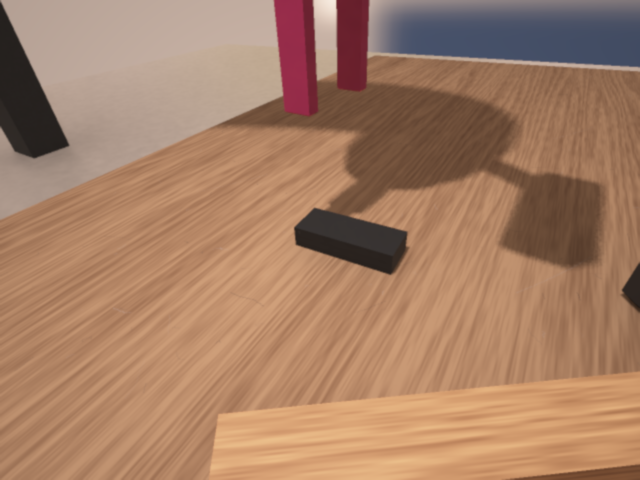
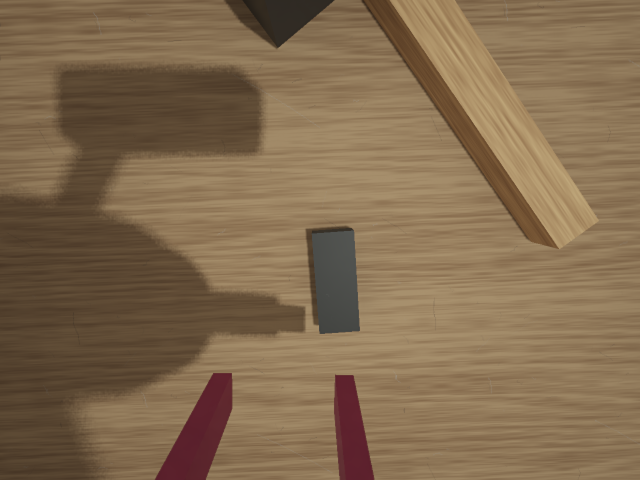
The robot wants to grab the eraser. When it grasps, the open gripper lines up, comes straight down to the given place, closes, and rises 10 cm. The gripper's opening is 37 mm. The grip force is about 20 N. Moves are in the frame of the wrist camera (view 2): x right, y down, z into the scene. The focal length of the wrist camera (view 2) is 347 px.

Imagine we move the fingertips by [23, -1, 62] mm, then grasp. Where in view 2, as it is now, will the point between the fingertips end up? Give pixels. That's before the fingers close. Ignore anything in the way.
[338, 338]

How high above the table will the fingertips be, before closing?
4 mm

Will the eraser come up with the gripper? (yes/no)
no
